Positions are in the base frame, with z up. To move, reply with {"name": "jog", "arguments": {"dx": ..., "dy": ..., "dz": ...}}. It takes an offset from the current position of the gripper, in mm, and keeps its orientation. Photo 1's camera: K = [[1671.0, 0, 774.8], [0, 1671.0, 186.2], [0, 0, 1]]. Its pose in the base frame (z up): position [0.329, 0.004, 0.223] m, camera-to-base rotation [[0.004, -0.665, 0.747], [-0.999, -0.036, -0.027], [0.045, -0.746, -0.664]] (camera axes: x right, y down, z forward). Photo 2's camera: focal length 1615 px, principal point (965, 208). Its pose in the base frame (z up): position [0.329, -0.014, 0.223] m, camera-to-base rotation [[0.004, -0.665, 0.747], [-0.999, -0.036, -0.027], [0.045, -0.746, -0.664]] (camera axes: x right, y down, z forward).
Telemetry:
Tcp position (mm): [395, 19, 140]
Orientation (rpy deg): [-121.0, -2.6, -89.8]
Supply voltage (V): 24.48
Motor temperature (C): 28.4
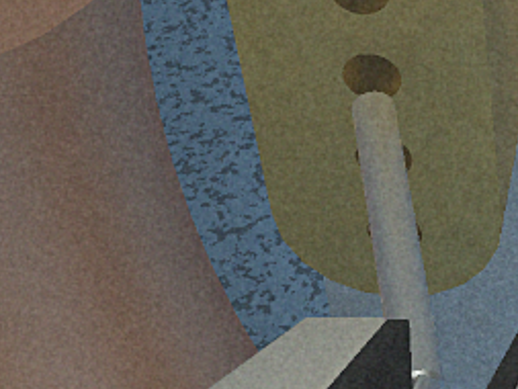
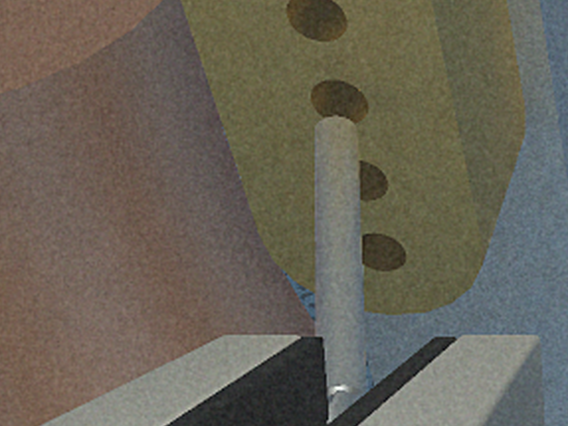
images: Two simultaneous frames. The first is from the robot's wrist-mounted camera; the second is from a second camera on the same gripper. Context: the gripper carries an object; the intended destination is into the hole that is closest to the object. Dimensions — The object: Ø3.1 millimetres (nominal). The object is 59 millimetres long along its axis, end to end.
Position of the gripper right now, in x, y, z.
[395, 19, 140]
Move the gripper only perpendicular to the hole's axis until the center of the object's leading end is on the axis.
{"name": "jog", "arguments": {"dx": 0, "dy": 1, "dz": 0}}
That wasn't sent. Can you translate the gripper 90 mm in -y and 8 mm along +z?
{"name": "jog", "arguments": {"dx": 0, "dy": -90, "dz": 8}}
